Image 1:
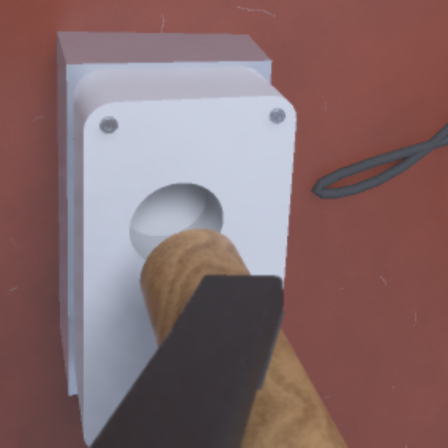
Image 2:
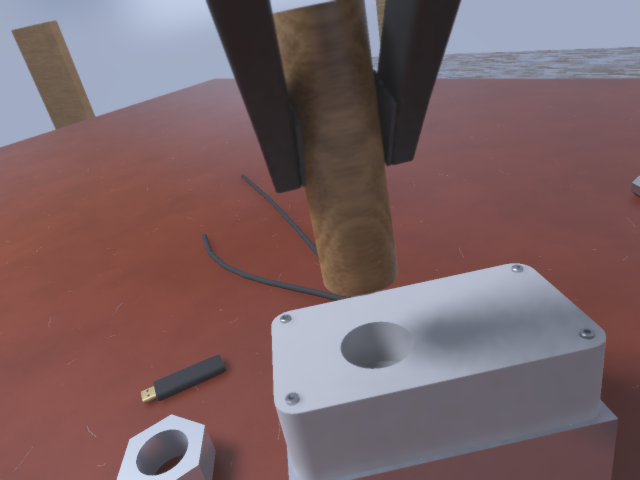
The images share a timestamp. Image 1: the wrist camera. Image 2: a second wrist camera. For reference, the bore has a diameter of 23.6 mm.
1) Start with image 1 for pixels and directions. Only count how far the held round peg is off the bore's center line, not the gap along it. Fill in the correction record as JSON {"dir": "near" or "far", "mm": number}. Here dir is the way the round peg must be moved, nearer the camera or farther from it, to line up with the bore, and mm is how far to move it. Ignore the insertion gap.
{"dir": "far", "mm": 2.6}

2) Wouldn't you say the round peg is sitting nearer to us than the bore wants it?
Yes

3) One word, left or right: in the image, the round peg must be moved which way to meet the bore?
right

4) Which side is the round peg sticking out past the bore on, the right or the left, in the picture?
left
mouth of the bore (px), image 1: (177, 225)
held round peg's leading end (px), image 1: (191, 273)
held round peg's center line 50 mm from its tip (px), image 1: (255, 422)
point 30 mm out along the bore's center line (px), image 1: (204, 284)
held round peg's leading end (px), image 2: (360, 275)
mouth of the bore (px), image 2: (376, 343)
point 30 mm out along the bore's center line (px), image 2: (363, 262)
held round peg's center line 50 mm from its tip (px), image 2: (332, 102)
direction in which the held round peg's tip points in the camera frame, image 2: [0.18, 0.89, 0.42]
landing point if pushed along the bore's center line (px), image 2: (372, 349)
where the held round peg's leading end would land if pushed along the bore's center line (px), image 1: (168, 219)
